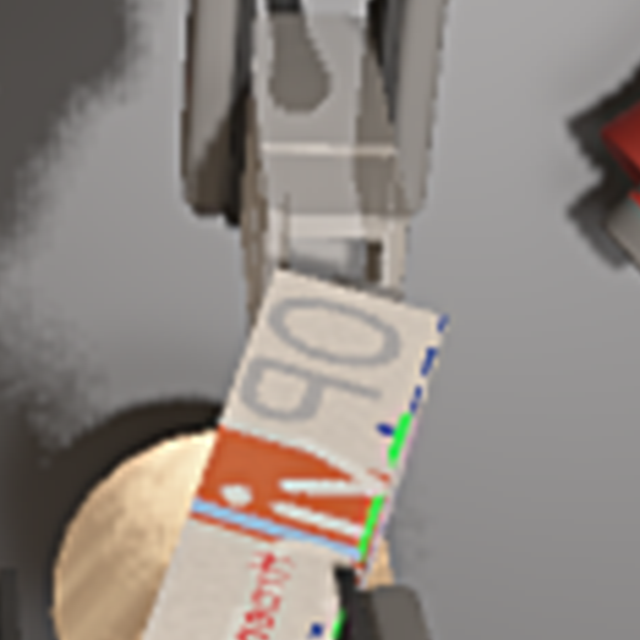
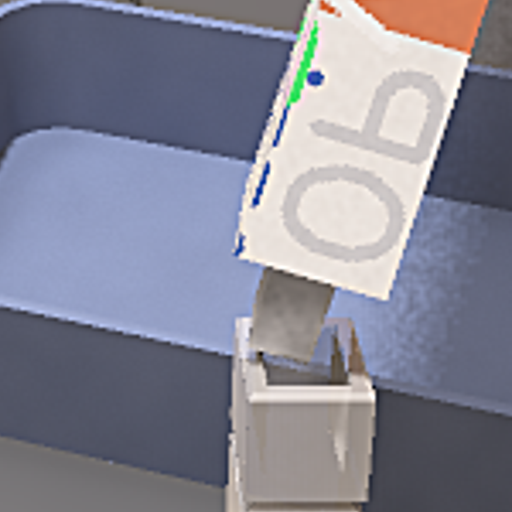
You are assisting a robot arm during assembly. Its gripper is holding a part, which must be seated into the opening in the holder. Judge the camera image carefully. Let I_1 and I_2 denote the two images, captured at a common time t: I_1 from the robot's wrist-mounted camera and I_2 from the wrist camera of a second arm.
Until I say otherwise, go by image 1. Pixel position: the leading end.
(354, 335)
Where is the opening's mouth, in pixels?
(331, 307)
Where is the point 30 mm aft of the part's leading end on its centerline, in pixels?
(263, 591)
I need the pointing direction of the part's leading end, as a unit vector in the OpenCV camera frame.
[0.29, -0.51, 0.81]
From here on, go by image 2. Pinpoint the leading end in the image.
(279, 333)
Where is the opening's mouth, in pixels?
(302, 353)
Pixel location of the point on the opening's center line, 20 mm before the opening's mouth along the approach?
(320, 100)
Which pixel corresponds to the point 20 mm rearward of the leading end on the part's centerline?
(364, 87)
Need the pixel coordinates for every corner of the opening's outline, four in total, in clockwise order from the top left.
(257, 324), (334, 324), (351, 385), (268, 385)
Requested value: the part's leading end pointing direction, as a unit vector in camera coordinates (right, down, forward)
[-0.25, 0.84, 0.47]
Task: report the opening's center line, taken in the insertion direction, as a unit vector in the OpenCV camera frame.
[0.00, 0.87, 0.50]
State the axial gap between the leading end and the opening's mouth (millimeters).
1 mm
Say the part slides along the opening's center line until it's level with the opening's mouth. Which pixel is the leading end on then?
(278, 344)
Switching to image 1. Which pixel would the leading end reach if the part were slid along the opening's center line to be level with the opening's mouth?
(353, 329)
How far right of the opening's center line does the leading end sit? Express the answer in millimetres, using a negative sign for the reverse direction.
1
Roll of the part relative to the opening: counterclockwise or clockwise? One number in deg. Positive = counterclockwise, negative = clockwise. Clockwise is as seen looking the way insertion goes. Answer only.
-8
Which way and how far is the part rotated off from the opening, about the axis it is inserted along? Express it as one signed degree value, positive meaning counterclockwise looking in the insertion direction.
-8°
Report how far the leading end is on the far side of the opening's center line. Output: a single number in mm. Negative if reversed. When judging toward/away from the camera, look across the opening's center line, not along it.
2
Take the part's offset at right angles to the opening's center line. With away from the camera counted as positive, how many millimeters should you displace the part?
-2 mm
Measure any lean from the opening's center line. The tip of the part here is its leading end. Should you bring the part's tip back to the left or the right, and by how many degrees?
The left, 14°
